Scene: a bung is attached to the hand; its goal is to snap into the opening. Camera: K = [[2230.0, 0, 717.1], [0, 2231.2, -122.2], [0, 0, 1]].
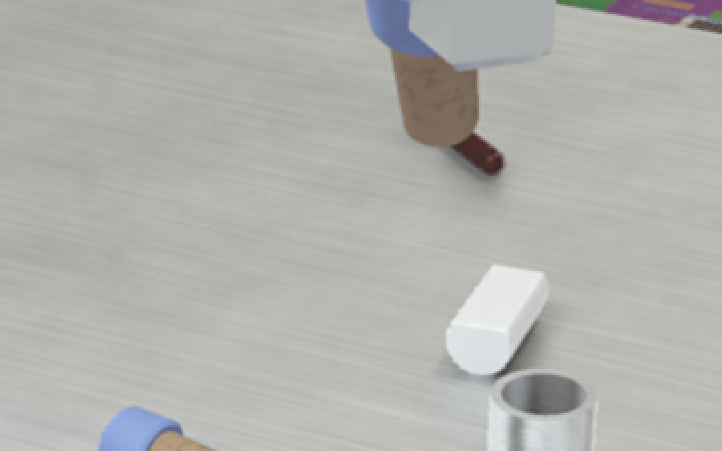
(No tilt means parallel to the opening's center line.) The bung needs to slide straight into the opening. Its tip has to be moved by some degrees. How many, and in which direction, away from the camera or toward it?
31 degrees, toward the camera.
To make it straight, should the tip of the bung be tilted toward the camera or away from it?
The tip should be tilted 31° toward the camera.
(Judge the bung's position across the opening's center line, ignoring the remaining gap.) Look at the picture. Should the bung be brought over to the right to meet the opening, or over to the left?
right
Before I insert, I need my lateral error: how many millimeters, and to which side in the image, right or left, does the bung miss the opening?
16.8 mm, left
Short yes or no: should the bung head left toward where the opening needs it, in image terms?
No
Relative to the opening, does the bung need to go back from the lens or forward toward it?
Back from the lens, 1.8 mm.
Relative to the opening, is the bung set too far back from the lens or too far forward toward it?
Too far forward toward the lens, 1.8 mm.
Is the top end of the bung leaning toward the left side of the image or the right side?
Left side
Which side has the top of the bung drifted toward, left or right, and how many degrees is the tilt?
Left, 4°
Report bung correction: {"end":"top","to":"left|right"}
{"end":"top","to":"right"}
